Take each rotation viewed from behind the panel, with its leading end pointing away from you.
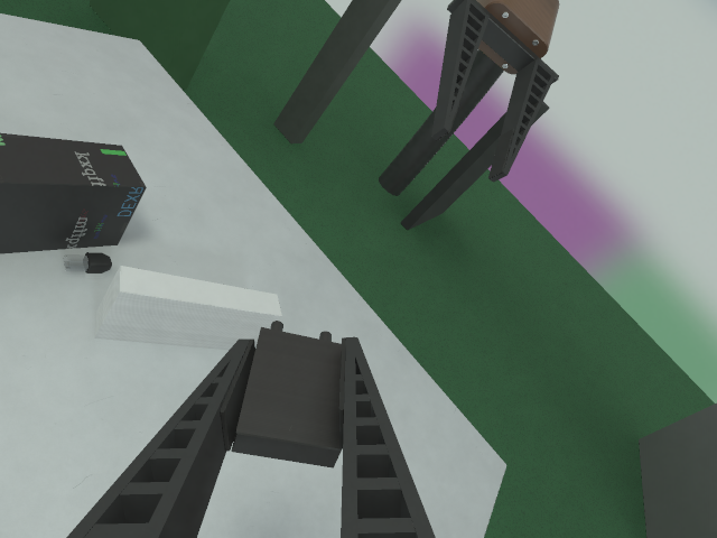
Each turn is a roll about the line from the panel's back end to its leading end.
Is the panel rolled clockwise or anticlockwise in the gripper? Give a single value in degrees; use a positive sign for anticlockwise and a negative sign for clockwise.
-17

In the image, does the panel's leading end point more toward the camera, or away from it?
Away
